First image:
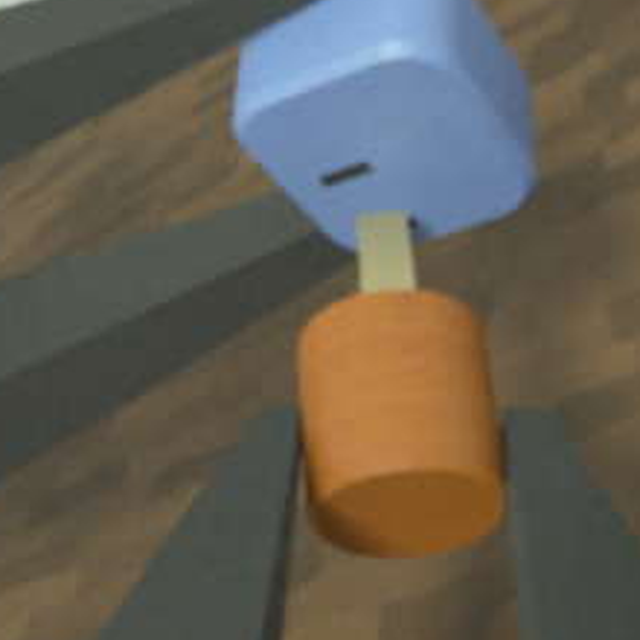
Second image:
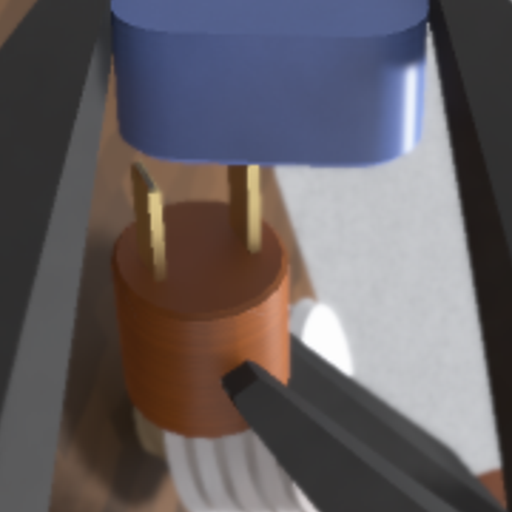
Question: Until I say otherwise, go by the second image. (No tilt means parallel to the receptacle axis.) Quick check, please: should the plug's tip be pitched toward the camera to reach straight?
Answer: No
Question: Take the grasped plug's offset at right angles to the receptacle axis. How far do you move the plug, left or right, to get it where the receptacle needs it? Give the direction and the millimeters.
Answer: 3.5 mm right
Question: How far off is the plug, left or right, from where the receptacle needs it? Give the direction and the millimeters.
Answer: 3.5 mm left
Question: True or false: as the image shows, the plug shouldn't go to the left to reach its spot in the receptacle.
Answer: True
